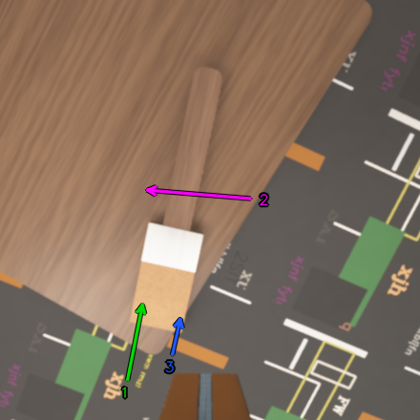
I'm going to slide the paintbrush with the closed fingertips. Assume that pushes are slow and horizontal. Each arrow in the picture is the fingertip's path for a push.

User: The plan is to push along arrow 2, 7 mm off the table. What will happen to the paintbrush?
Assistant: It slides, and turns counterclockwise by about 30° (seen from above).
